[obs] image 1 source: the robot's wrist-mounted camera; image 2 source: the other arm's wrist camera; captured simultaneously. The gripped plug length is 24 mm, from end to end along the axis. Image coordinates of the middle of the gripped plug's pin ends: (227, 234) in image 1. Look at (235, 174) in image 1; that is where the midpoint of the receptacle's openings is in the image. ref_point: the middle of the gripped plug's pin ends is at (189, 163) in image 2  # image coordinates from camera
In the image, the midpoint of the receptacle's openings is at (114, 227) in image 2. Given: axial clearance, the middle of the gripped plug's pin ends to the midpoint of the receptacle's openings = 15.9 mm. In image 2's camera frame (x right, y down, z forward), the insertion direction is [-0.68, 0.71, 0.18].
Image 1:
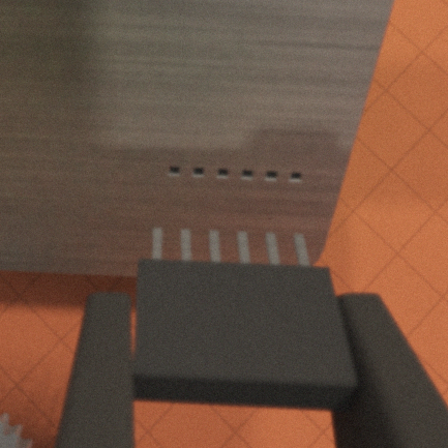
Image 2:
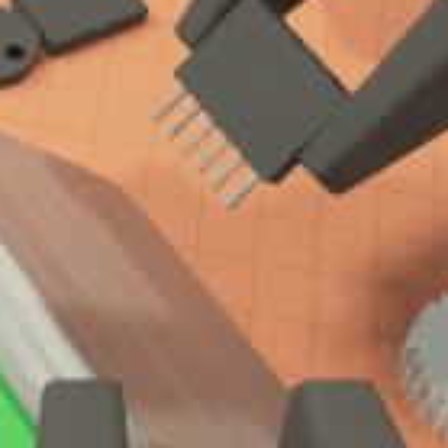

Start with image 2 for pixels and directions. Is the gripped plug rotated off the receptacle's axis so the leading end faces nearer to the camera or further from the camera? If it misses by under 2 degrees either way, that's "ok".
further

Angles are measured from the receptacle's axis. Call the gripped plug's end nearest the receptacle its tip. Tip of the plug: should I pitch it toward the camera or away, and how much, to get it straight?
Toward, 6°

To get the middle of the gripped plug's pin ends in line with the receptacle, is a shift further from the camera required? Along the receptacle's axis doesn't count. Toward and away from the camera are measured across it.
yes

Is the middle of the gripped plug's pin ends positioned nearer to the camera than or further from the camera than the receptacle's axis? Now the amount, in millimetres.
5 mm nearer

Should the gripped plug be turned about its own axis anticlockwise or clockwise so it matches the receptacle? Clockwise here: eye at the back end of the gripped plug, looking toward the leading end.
clockwise

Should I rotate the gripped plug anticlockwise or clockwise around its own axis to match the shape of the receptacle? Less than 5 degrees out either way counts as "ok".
ok
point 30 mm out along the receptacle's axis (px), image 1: (259, 352)
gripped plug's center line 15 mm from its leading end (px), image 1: (235, 324)
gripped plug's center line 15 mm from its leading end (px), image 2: (260, 91)
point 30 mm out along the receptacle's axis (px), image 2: (256, 88)
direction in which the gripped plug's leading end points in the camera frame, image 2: [-0.64, 0.71, 0.28]
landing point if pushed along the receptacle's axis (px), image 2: (113, 237)
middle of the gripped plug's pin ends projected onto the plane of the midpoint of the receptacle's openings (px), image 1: (218, 150)

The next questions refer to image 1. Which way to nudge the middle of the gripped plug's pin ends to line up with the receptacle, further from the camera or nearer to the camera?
further

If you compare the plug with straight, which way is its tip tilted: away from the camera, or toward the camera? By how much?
Away from the camera, 6 degrees
